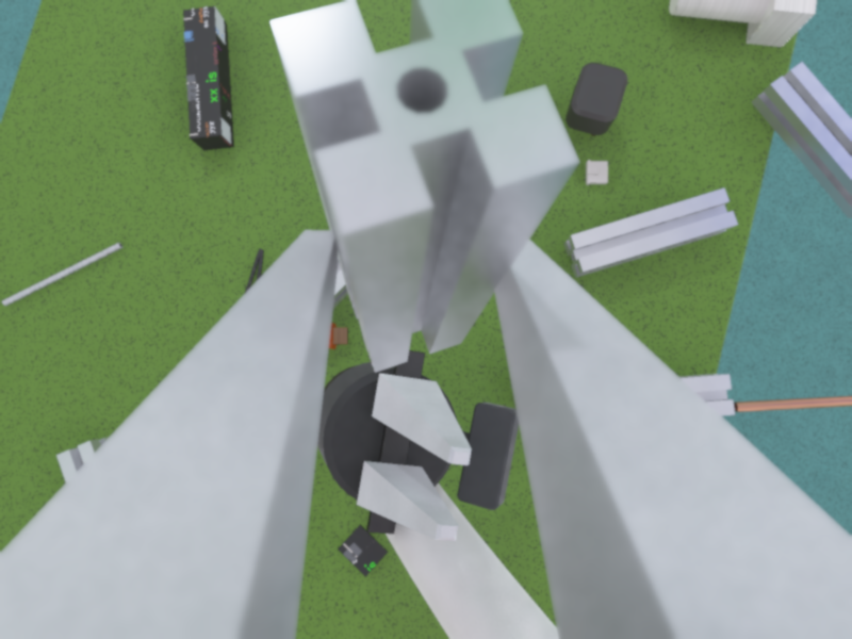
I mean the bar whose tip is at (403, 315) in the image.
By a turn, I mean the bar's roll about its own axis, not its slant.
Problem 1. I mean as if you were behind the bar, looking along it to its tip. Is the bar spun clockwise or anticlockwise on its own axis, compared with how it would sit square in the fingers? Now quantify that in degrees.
19 deg anticlockwise
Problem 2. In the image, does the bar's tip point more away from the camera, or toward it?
Away
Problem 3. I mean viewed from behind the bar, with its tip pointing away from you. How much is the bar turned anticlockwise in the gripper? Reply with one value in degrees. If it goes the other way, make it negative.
19
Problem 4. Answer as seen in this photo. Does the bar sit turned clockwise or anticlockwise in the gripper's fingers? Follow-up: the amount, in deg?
19 deg anticlockwise
